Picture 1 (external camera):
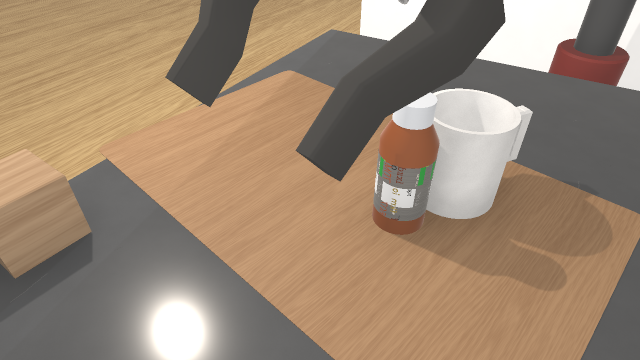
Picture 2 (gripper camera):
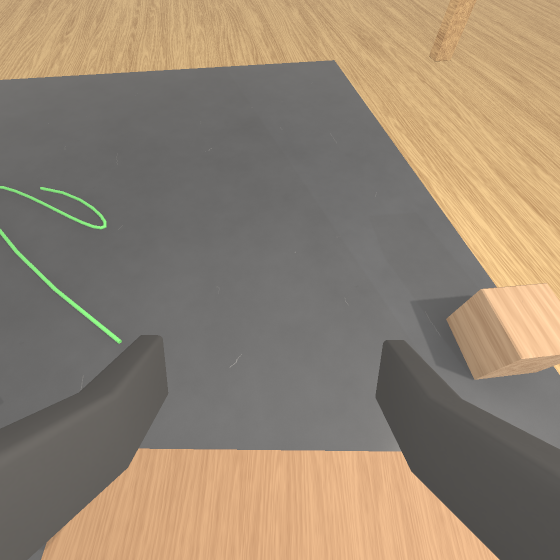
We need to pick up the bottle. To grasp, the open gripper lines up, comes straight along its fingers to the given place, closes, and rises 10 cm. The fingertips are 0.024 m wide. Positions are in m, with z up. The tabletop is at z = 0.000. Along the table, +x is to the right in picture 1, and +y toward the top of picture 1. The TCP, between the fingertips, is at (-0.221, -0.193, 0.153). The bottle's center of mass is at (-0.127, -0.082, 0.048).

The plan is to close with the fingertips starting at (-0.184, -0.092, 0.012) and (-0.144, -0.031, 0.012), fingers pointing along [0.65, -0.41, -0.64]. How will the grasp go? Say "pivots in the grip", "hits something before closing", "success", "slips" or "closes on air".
closes on air
